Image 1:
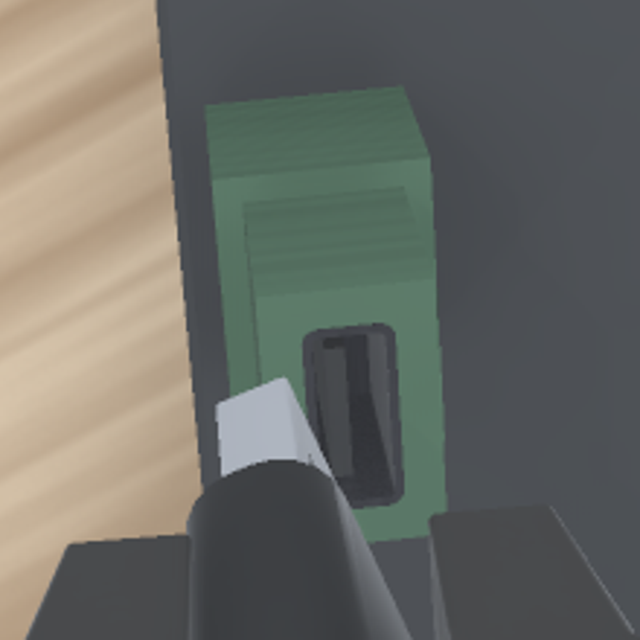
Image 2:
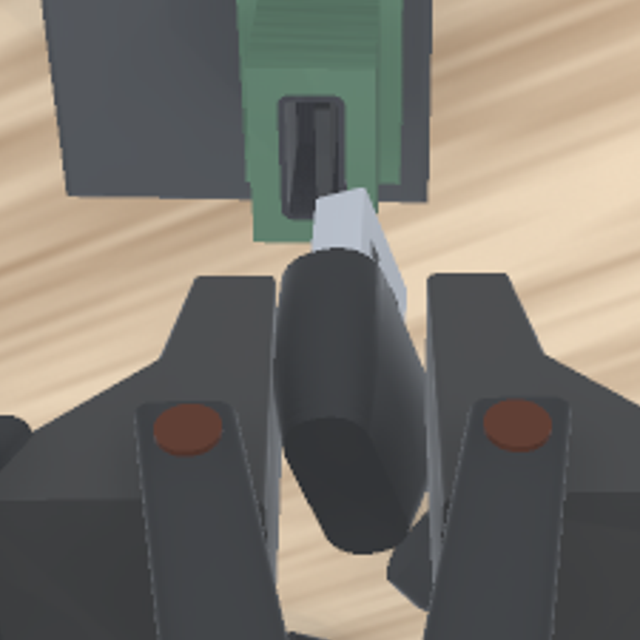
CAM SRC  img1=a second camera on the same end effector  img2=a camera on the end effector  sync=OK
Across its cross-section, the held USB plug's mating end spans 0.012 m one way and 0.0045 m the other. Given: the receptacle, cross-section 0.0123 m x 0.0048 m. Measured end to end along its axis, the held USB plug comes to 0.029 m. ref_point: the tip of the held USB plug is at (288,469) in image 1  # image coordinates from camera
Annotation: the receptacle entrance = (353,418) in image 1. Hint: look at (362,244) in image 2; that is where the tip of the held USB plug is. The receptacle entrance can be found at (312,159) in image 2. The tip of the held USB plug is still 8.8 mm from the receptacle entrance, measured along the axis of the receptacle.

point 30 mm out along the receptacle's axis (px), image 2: (288,376)
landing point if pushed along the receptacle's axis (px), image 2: (365,187)
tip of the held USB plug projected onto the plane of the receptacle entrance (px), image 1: (276,386)

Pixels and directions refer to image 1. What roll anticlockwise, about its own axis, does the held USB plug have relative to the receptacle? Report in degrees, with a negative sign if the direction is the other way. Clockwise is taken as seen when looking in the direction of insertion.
18

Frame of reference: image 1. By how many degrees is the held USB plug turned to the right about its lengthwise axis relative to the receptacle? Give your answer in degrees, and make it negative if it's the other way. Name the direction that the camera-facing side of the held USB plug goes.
-18

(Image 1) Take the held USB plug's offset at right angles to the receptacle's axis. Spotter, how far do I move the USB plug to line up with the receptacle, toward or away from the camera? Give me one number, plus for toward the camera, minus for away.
-3 mm

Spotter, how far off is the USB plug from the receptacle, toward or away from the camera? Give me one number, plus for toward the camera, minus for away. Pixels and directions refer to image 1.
+3 mm

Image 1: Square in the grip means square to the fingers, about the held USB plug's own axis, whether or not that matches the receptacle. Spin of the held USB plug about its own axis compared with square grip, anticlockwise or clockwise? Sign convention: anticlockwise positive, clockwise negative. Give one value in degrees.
18
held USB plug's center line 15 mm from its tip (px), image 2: (355,357)
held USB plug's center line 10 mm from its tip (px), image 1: (304,580)

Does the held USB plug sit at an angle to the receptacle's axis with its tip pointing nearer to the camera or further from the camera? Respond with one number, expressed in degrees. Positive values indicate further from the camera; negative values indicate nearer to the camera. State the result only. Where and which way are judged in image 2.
-1
